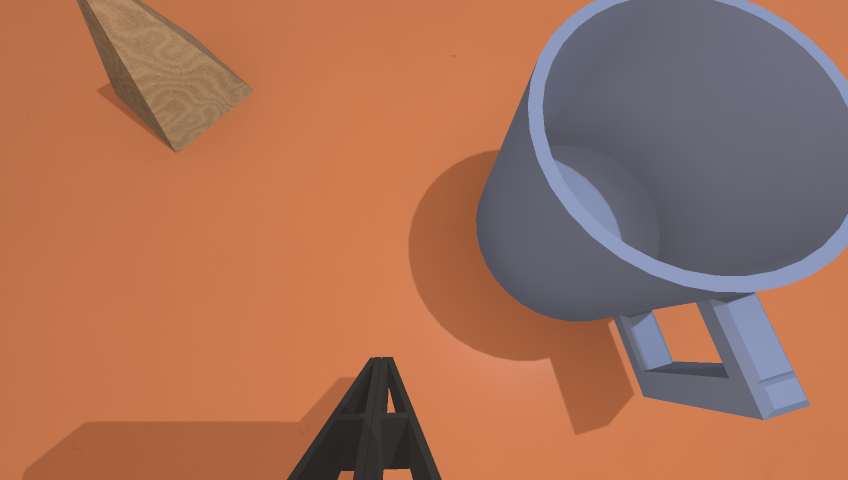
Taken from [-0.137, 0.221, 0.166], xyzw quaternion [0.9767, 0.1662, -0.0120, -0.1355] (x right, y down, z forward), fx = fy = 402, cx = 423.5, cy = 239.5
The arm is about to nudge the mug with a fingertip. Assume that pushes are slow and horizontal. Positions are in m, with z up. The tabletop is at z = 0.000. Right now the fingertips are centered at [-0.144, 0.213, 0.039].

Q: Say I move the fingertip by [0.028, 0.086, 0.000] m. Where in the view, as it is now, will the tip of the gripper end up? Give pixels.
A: [544, 156]

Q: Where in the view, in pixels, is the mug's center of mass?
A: [612, 212]

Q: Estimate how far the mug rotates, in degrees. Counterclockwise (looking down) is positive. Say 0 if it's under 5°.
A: -21
